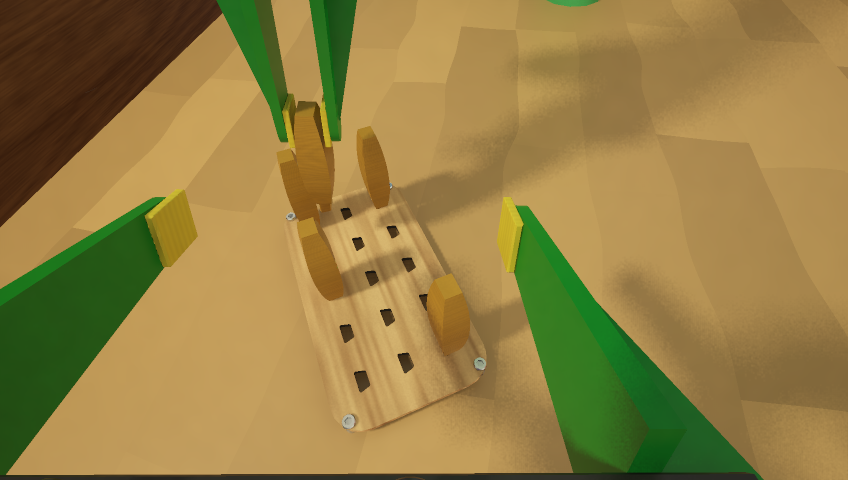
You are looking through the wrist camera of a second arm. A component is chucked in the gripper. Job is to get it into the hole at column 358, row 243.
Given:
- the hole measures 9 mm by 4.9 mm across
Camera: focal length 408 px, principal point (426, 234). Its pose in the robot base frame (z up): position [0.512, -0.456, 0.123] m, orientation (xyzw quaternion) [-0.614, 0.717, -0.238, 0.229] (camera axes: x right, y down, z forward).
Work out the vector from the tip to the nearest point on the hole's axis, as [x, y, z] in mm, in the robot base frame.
[-2.0, -9.7, 0.0]
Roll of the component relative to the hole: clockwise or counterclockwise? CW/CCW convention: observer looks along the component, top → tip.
Clockwise
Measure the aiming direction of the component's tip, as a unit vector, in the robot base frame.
[0.06, 0.08, -0.99]
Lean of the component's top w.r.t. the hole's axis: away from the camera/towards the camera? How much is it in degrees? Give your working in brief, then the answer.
Tip at (327, 205)
50 mm back along its center line: (307, 115)
If it were straight, that would be at (295, 111)
The difference has a component of 5.9 px towards the camera
At about 1.6 px/mm, that's 5.9 / 1.6 = 3.7 mm
Its top leans asin(3.7 / 50) = 4° that way, so its tip points away from the camera
So: Towards, 4°
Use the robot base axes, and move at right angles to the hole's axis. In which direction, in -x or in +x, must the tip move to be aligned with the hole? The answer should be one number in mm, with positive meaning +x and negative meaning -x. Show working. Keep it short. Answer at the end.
Move right ≈ 9.1 mm, along [0.20, -0.98, 0.00]
Move away from the camera ≈ -4.0 mm, along [0.98, 0.20, 0.00]
x: 9.1 × 0.2 + -4.0 × 0.98 = -2.1 mm
So: -2.1
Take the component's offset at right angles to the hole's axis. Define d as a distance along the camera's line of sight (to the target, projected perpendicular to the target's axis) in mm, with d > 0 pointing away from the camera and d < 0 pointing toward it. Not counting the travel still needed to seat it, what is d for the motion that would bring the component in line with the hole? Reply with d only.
-4.0
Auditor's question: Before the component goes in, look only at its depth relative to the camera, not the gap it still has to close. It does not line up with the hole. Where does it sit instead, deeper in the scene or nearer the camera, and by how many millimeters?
Deeper in the scene, 4.0 mm
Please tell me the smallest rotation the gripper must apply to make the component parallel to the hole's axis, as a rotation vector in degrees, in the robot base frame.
[-5, 3, 0]
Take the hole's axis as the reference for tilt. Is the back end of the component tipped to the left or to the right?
right
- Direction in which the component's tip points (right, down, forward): [-0.05, 0.58, 0.81]
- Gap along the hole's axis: 27.9 mm
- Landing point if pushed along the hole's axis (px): (339, 242)
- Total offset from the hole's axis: 9.9 mm
